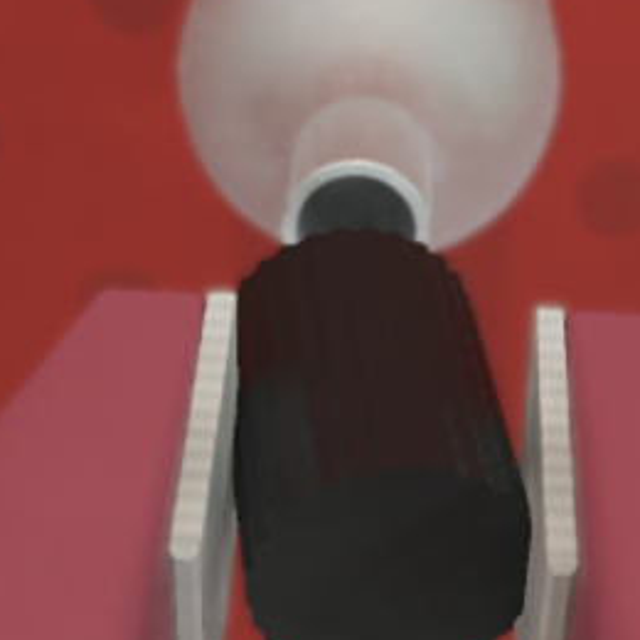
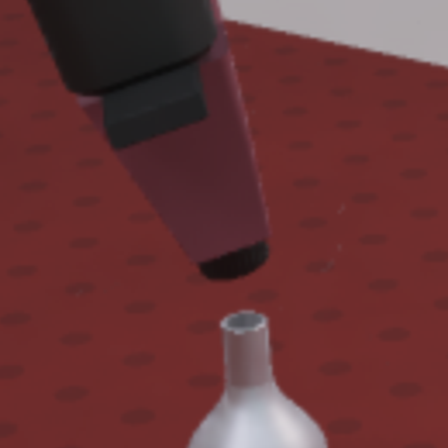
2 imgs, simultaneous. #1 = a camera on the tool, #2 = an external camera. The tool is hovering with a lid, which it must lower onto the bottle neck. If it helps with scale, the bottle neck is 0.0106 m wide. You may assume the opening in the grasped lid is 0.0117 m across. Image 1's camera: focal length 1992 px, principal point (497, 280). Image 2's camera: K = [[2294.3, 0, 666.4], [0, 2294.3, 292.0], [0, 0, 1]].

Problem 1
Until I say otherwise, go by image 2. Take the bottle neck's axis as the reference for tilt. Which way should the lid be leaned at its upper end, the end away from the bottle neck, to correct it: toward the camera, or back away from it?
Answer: Back away from it

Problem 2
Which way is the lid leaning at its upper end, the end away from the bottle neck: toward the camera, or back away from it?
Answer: Toward the camera

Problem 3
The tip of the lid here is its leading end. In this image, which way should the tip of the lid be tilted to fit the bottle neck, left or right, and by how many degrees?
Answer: Left, 11 degrees

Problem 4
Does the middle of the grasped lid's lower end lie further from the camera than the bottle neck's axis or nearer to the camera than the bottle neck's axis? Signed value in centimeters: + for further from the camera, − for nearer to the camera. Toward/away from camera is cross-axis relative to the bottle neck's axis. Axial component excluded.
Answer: 0.00

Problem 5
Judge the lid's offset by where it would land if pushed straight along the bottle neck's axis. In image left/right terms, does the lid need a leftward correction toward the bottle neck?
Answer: No

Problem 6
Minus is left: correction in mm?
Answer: 0.7 mm
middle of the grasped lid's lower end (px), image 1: (347, 333)
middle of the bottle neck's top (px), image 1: (356, 231)
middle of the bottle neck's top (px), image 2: (243, 321)
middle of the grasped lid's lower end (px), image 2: (234, 259)
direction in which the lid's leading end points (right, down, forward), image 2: [0.17, 0.80, 0.58]
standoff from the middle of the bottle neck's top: 1.57 cm
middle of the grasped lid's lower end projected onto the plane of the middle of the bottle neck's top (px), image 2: (240, 321)
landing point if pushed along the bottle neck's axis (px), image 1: (356, 240)
